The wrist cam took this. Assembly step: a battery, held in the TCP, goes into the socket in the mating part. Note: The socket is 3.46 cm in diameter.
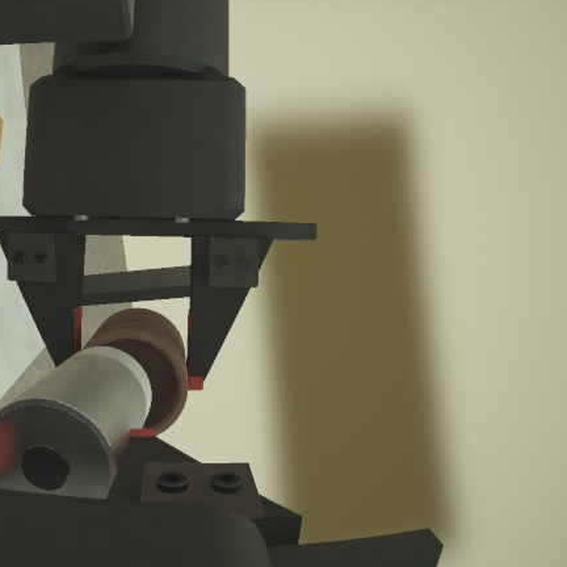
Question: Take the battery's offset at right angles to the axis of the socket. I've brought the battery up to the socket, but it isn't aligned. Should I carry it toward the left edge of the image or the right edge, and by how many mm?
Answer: The right edge, 7.3 mm
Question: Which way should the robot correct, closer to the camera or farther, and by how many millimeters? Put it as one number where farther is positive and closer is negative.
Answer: -3.3 mm
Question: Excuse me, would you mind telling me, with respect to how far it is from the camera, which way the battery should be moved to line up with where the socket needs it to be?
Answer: Nearer the camera
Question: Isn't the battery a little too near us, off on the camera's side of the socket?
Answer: No
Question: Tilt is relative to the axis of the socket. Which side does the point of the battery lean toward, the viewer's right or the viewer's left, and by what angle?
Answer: The viewer's right, 5°
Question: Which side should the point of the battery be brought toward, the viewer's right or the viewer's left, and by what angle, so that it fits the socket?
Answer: The viewer's left, 5°
